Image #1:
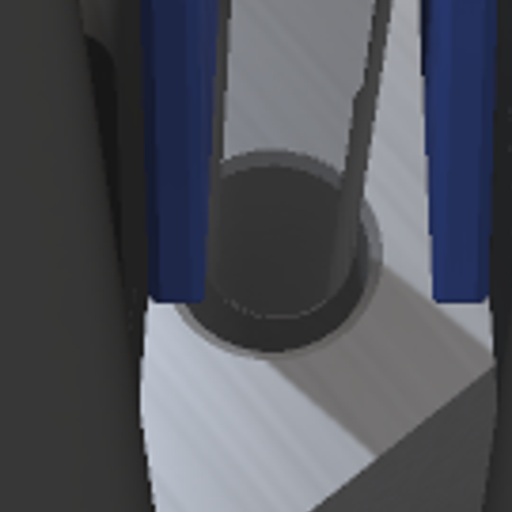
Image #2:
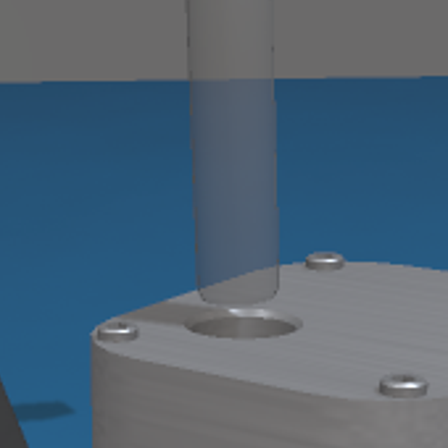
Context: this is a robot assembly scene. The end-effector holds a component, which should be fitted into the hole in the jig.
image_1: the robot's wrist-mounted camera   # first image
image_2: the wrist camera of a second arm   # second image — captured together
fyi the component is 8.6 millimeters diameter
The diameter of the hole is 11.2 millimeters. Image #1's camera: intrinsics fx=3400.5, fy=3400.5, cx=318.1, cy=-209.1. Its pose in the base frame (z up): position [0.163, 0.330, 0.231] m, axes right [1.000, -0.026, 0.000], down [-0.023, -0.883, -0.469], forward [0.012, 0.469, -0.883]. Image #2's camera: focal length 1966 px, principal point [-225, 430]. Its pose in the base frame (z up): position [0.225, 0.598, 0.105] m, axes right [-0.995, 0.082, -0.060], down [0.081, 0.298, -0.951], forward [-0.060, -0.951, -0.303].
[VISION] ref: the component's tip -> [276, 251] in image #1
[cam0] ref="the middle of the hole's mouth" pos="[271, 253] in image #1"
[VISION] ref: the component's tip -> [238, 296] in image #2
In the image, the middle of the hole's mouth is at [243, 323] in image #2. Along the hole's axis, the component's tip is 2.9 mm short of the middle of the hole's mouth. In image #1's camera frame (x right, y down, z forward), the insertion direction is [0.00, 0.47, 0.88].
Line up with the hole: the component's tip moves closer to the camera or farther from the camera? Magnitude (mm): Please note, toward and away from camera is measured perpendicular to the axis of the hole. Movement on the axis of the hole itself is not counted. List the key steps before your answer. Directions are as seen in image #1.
Image #1: tip at [276, 251], hole at [271, 253]
Image #2: tip at [238, 296], hole at [243, 323]
Let g be the gap along the axis, d the offset away from image #1's camera, and s the offset to the right in image #1
s ≈ 0.3 mm
In image #1 it looks 0.1 mm out along the axis: 0.35 g + 0.94 d = 0.1
In image #2 it looks 3.0 mm out along the axis: 0.97 g - 0.24 d - 0.08 s = 3.0
Solving: g = 2.9 mm, d = -1.0 mm
So: farther, 1.0 mm

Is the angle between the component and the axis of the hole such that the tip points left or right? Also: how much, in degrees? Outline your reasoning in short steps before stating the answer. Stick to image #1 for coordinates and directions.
Tip at [276, 251]
30 mm back along its center line: [298, 26]
If it were straight, that would be at [269, 31]
The difference has a component of 28.8 px right
At about 20.94 px/mm, that's 28.8 / 20.94 = 1.4 mm
Its top leans asin(1.4 / 30) = 3° that way, so its tip points left
So: left, 3°

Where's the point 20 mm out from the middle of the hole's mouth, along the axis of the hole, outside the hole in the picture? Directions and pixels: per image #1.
[266, 117]

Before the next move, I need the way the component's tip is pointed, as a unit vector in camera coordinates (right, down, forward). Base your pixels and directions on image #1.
[-0.05, 0.48, 0.88]

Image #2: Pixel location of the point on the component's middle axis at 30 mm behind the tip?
[229, 15]

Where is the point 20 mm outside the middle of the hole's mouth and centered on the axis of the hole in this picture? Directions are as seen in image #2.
[245, 139]

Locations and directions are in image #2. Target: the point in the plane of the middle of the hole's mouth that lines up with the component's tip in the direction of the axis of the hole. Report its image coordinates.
[238, 321]

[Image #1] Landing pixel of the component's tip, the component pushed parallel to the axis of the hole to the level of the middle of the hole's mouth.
[276, 268]

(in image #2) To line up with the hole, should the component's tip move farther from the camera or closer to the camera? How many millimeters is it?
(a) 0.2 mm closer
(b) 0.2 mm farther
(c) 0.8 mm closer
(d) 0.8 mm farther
c

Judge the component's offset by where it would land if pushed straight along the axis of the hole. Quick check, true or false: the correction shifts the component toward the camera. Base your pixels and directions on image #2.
True

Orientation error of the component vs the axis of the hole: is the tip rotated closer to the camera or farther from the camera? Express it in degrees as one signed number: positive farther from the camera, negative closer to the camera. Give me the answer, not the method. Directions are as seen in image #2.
1

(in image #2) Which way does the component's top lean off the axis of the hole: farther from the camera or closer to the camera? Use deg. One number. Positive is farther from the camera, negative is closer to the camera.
-1
